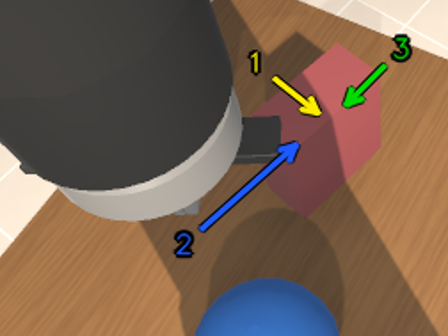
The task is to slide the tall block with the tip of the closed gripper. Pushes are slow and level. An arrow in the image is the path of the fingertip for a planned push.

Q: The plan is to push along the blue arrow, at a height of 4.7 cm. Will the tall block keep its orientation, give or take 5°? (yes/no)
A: yes
